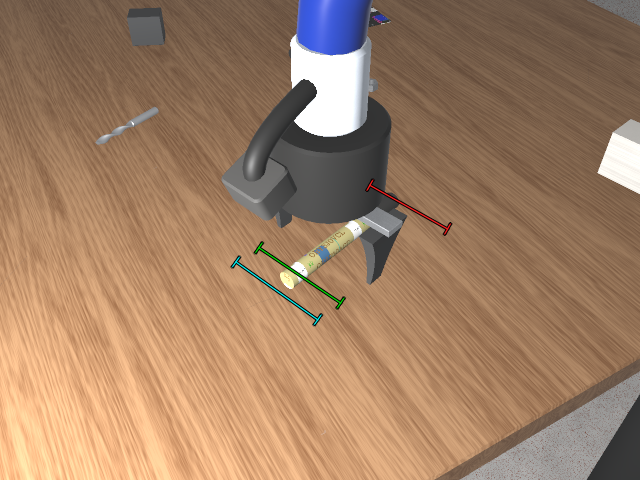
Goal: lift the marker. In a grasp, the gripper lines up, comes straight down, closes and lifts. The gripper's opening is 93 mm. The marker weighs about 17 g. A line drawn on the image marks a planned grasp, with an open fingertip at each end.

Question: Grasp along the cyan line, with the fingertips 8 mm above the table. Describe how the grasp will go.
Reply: The fingers miss it, and close on air.
